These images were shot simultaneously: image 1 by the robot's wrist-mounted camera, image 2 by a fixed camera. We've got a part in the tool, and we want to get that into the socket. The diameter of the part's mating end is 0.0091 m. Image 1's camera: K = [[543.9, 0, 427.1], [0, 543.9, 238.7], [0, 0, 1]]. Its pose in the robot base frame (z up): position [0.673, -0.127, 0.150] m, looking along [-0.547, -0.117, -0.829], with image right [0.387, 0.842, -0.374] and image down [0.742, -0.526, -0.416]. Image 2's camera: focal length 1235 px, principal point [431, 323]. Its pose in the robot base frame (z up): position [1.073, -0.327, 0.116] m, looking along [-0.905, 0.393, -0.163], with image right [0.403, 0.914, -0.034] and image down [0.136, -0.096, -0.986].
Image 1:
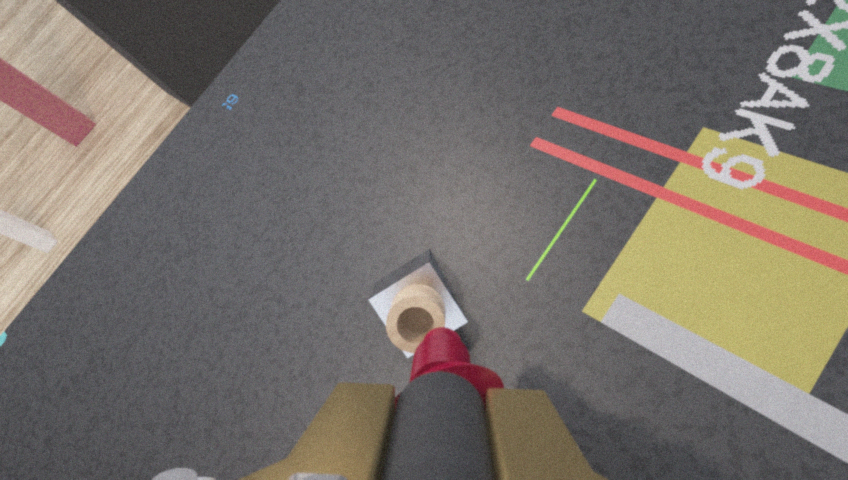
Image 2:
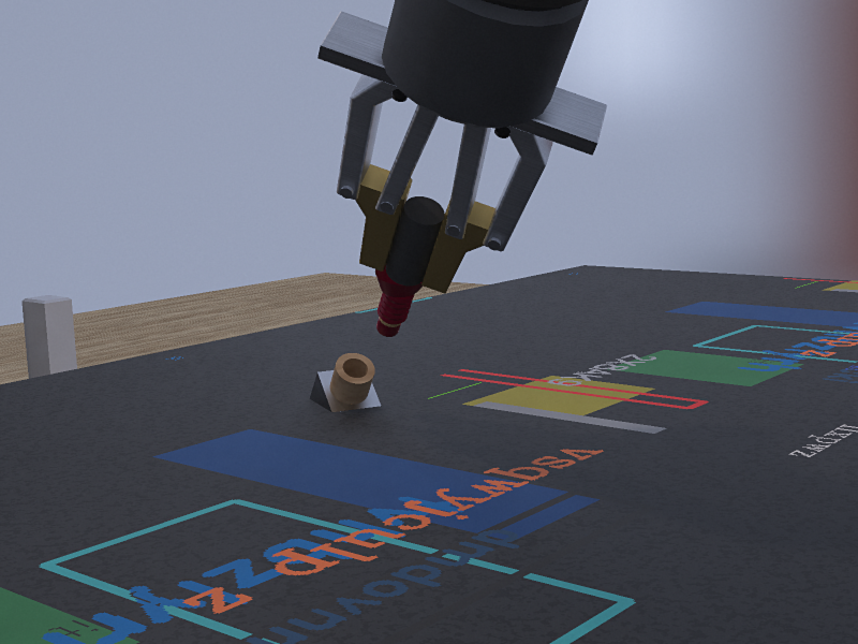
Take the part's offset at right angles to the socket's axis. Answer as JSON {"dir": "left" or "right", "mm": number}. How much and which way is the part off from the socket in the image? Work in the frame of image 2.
{"dir": "right", "mm": 7.7}
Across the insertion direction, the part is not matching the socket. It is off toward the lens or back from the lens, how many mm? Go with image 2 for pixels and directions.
Back from the lens, 3.0 mm.
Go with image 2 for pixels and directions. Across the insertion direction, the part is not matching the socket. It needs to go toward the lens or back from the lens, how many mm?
Toward the lens, 3.0 mm.
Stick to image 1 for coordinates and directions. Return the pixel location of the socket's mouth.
[415, 325]
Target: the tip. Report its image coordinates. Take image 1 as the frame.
[442, 345]
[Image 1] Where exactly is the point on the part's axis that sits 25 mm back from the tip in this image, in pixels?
[440, 393]
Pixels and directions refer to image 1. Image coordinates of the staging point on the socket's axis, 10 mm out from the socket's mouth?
[413, 337]
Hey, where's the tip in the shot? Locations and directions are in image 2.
[387, 328]
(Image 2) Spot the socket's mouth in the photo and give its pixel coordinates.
[355, 368]
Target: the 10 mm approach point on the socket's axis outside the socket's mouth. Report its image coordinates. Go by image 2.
[360, 352]
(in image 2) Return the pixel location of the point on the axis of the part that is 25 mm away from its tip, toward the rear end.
[400, 285]
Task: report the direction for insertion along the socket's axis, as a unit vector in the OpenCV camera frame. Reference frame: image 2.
[-0.23, 0.67, 0.71]
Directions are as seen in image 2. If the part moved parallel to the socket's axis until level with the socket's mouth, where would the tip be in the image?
[374, 368]
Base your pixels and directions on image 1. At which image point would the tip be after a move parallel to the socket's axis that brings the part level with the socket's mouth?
[443, 314]
